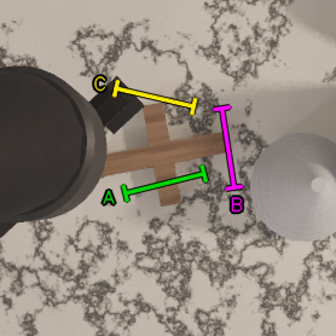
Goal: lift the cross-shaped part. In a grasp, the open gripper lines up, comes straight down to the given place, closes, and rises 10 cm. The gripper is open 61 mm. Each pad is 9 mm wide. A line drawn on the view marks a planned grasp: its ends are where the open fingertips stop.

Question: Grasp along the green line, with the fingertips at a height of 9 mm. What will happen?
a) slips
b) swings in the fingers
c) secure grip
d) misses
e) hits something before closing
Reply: c
